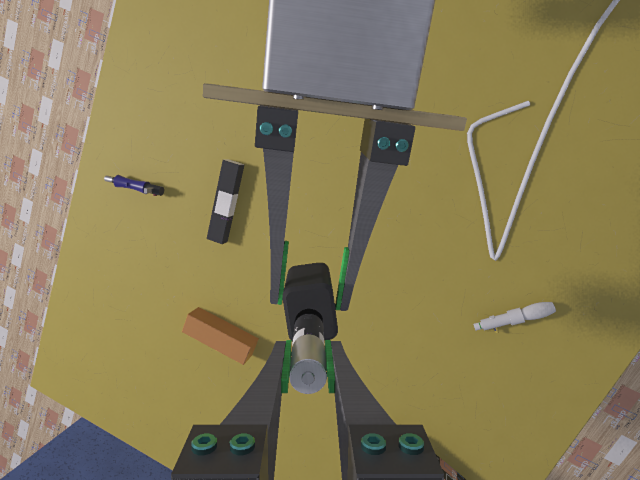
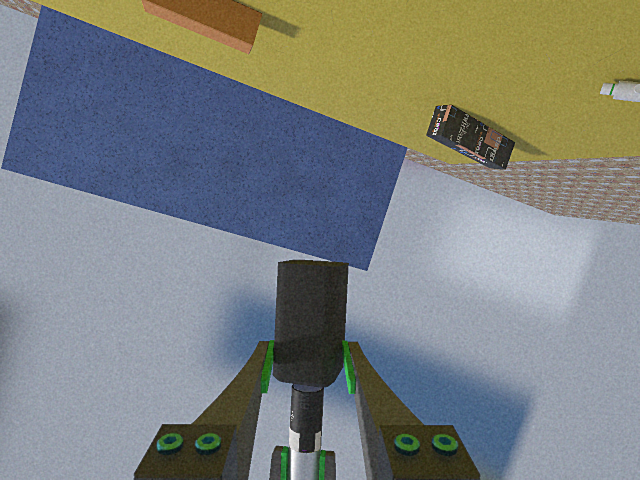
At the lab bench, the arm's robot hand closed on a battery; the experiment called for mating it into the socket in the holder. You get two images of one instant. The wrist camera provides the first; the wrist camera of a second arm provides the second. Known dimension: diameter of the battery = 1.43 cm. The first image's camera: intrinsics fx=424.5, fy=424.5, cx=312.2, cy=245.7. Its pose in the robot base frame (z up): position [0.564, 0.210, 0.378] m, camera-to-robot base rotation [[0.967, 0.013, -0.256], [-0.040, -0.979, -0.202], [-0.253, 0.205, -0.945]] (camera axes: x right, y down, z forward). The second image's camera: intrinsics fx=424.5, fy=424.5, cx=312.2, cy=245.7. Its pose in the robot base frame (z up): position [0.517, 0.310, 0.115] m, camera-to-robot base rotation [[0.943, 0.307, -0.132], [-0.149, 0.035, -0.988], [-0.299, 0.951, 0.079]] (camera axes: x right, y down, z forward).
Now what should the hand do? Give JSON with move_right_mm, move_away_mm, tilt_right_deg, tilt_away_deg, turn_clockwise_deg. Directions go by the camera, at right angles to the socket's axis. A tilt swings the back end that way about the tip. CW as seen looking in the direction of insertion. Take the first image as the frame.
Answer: {"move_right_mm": 0.1, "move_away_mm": 0.0, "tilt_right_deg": 0, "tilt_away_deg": 0, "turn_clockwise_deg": 0}
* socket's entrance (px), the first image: (309, 322)
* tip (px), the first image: (308, 327)
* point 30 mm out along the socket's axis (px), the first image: (308, 347)
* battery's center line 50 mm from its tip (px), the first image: (308, 377)
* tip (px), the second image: (307, 386)
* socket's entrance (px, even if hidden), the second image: (308, 371)
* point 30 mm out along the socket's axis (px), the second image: (305, 438)
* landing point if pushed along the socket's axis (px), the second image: (308, 371)
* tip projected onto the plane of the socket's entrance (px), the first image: (308, 322)
